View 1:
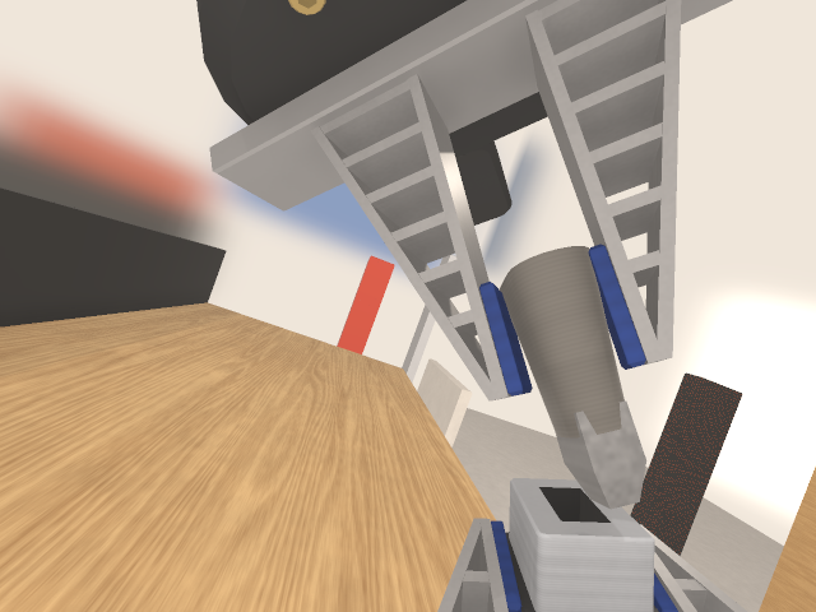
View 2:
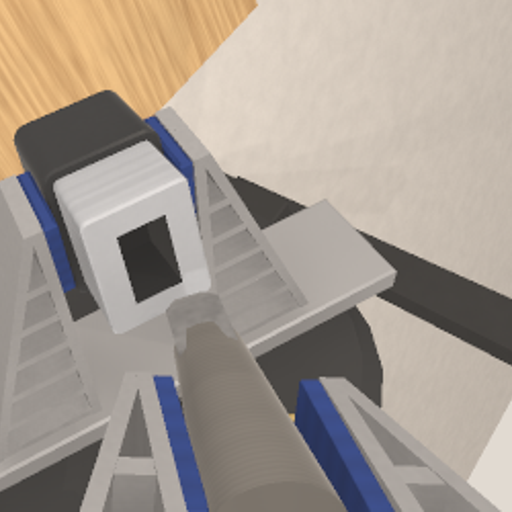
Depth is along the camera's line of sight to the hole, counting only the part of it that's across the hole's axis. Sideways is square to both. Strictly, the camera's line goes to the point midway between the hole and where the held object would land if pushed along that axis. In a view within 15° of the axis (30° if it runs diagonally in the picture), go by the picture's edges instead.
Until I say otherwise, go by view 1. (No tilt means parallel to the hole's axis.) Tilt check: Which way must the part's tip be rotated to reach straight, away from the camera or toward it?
The tip must be rotated 6.6° away from the camera.

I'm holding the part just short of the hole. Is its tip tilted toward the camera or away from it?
Toward the camera.

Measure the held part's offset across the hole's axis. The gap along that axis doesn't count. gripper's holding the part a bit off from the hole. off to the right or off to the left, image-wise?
to the right

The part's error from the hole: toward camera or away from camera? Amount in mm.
Toward camera, 6 mm.

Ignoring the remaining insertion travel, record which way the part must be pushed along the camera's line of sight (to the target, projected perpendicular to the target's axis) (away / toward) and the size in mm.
Away, 6 mm

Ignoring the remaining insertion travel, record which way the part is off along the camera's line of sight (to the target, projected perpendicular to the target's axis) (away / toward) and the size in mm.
Toward, 6 mm

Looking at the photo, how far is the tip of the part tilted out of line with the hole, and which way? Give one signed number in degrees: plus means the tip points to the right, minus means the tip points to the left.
18.4°

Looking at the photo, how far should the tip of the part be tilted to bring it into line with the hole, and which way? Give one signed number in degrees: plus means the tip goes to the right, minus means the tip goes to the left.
-18.4°

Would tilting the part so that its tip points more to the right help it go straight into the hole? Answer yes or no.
no
